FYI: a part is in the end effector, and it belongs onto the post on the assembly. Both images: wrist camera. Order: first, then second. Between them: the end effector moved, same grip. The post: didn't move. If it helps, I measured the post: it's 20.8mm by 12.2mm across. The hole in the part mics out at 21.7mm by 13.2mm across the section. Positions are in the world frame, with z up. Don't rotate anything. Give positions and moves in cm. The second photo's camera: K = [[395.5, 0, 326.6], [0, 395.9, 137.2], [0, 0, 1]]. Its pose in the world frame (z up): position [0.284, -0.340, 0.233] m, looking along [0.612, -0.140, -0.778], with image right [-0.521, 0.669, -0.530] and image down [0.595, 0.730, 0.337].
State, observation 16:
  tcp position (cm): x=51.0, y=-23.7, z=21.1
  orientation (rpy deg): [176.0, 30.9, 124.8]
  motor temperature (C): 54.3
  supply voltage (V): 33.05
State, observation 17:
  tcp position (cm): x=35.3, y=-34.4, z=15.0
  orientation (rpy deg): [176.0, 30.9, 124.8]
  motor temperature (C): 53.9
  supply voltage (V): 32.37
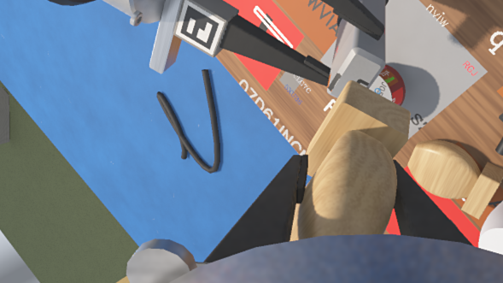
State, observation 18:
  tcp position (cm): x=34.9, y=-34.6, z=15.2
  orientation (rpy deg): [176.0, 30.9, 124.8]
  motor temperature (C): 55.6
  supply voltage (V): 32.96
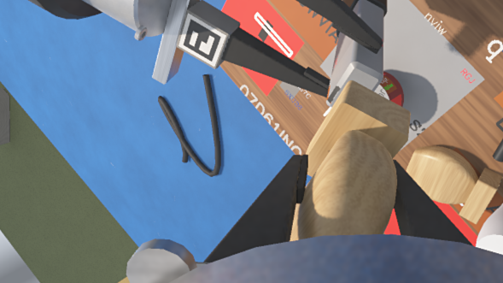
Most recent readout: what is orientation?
[176.0, 30.9, 124.8]
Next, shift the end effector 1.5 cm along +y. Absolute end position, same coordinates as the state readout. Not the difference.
x=34.9, y=-33.1, z=15.2
